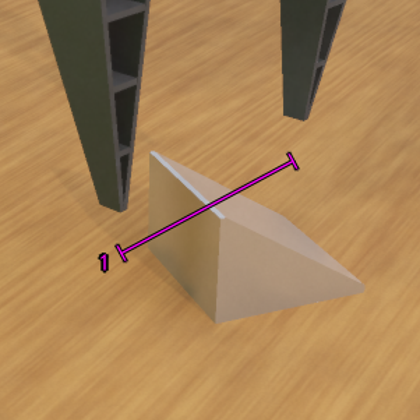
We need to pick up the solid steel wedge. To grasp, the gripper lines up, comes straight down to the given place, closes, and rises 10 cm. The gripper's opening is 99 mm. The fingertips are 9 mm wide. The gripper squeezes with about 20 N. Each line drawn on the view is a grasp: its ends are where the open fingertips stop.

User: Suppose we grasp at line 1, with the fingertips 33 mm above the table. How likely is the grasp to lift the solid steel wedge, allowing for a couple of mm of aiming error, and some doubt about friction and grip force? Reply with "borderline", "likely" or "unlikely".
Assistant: unlikely
